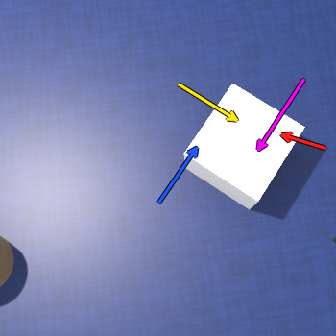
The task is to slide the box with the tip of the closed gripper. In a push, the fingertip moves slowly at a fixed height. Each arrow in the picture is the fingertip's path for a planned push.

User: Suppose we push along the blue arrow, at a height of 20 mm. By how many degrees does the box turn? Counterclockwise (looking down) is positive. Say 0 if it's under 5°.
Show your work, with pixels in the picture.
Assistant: The push goes from [159, 201] to [196, 148].
In the picture, it goes mostly up.
The center of mass is at [241, 148].
The push's line passes left of the center of mass.
Pushing up, left of the center of mass, turns it clockwise.
Answer: -17
